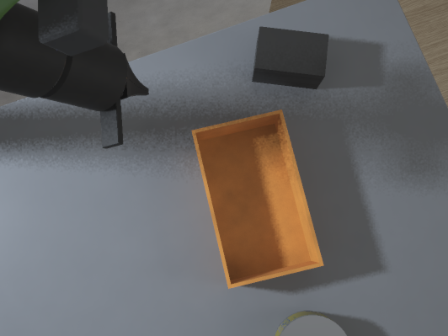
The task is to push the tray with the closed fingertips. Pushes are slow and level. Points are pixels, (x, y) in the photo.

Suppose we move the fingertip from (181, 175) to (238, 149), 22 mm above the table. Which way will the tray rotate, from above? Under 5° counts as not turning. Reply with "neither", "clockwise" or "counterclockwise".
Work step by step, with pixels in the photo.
In the photo, it goes mostly right.
The center of mass is at (253, 198).
The push's line passes above the center of mass.
Pushing right, above the center of mass, turns it clockwise.
Answer: clockwise
